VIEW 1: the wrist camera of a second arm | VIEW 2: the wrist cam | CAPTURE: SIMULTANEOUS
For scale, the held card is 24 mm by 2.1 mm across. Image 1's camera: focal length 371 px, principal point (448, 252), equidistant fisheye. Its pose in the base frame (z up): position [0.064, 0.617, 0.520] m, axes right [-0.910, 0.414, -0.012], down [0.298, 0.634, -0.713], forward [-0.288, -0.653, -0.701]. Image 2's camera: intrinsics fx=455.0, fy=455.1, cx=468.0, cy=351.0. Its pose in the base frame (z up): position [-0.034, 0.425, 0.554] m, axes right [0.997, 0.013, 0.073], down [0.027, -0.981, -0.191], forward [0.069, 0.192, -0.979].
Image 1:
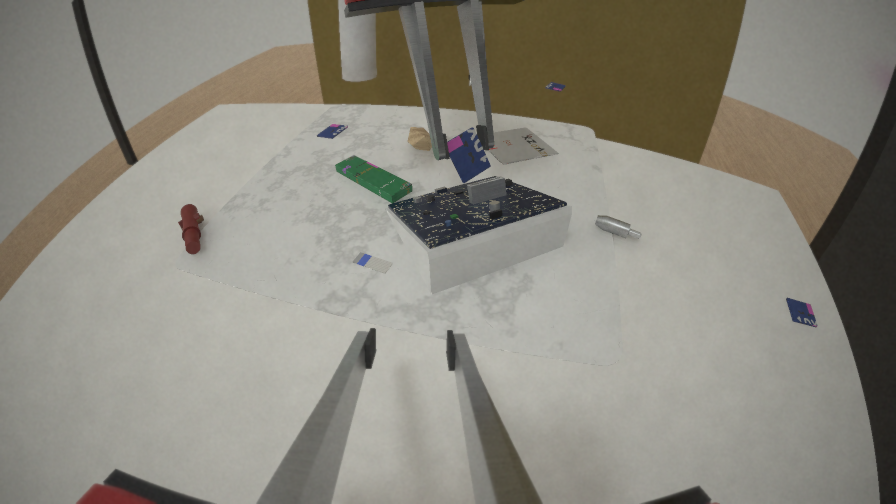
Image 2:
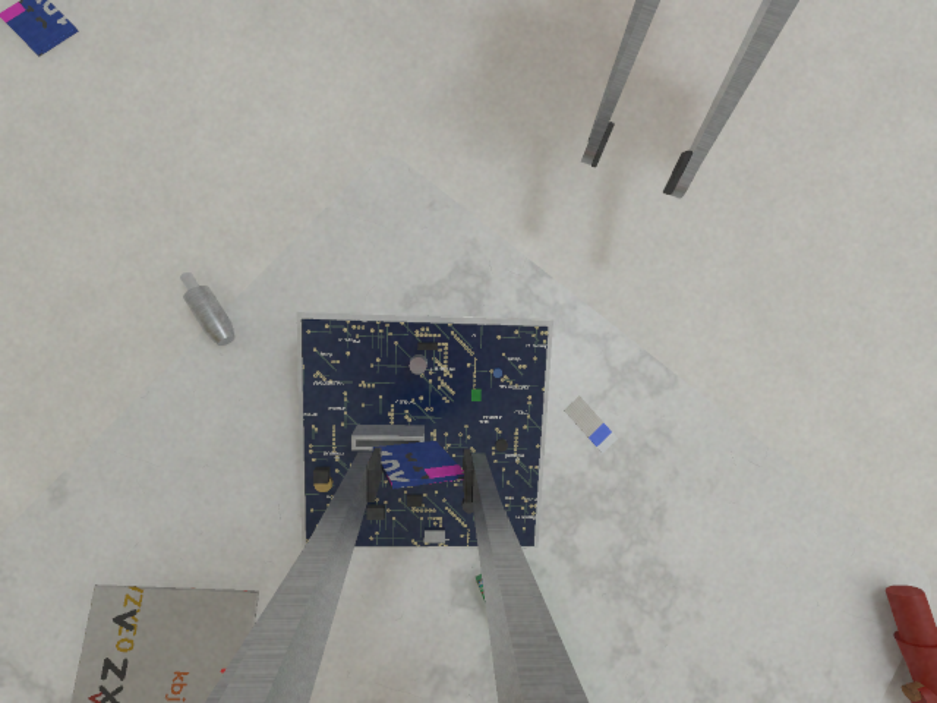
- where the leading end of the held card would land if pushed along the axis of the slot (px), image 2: (406, 440)
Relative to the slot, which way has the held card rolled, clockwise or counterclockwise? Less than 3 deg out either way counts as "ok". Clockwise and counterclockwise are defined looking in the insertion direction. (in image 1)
ok
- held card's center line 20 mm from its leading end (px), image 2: (419, 466)
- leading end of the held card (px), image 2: (404, 446)
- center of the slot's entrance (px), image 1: (486, 180)
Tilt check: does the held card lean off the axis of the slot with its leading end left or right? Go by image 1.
right
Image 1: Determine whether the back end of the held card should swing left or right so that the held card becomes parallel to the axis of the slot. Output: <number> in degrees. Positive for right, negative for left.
16
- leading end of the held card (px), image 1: (477, 174)
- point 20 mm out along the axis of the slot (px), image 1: (482, 154)
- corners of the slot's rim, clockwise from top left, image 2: (355, 440), (419, 440), (419, 447), (355, 446)
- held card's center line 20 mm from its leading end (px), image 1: (465, 150)
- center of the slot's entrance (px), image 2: (387, 443)
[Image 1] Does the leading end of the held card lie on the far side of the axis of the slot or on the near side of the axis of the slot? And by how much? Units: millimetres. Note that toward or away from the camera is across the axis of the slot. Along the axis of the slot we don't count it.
4.5 mm to the near side
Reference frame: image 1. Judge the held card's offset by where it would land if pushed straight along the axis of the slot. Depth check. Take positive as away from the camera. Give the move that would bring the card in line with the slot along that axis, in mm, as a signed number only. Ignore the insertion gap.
+4.5
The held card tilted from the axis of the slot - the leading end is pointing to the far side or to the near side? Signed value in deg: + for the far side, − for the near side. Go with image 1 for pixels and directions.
9
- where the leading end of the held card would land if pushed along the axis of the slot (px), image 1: (478, 183)
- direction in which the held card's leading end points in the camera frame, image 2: [-0.37, -0.15, 0.92]
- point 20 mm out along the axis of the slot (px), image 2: (381, 464)
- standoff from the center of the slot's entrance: 6.6 mm
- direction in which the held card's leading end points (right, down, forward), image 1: [0.42, 0.75, 0.51]
